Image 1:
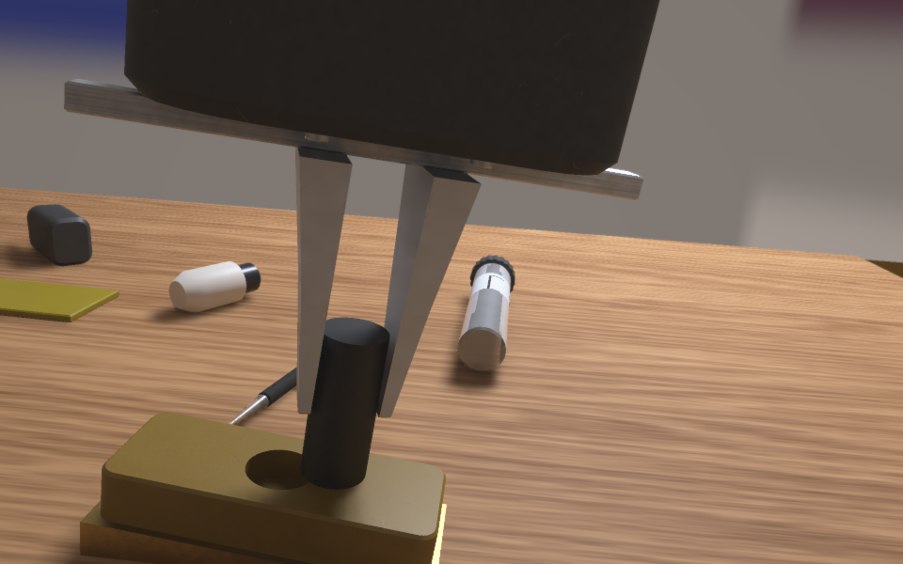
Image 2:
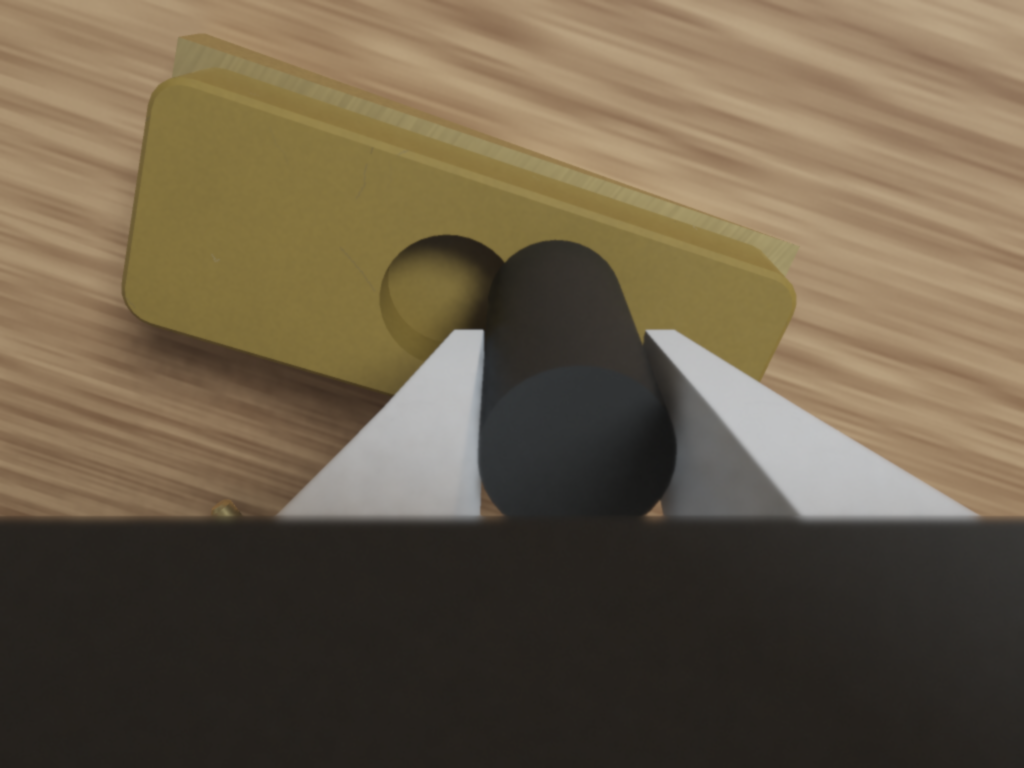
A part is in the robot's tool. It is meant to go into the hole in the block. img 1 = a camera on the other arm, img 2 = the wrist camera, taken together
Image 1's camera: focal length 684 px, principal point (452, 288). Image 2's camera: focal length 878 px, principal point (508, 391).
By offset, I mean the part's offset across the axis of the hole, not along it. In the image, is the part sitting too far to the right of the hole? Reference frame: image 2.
Yes
